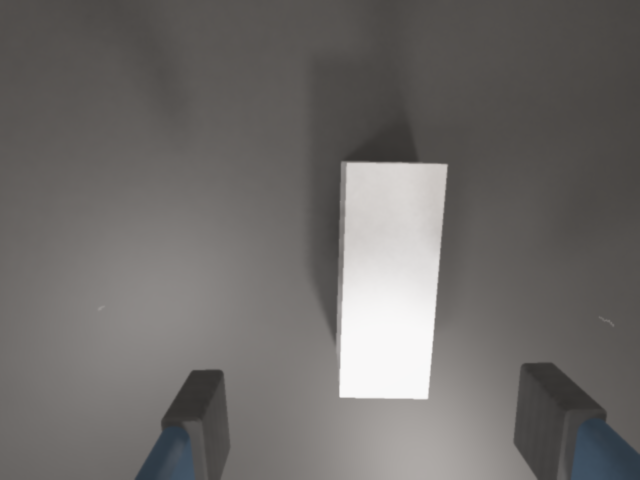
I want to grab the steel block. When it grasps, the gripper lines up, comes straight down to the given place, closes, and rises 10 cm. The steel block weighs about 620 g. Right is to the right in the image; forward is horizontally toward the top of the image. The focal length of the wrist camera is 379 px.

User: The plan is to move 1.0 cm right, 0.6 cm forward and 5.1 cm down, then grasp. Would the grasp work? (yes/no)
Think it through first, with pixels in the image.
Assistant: Open fingertips: [287, 305] and [473, 300]
Their height above the table: 1.8 cm
Way in: clear.
The fingers overlap it by 1.6 cm from their tips.
Width at the pads: 3.0 cm
Once gripped, the pads press on it head-on.
Weight: about 620 g
Center of mass: [381, 272], 1.1 cm horizontally from the middle of where it's gripped
The pads can hold that.
Answer: yes

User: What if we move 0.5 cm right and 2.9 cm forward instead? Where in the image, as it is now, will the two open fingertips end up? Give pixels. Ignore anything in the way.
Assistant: [241, 295] and [551, 288]

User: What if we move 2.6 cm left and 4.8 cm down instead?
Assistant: [189, 322] and [377, 318]

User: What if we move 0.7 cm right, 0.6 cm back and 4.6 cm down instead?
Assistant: [279, 341] and [470, 337]

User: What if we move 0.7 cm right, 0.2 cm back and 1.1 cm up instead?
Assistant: [247, 454] and [572, 448]

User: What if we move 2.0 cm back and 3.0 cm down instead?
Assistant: [253, 403] and [463, 399]

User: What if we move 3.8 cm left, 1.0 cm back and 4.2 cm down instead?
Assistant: [150, 357] and [344, 353]

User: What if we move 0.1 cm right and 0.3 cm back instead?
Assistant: [233, 422] and [519, 416]
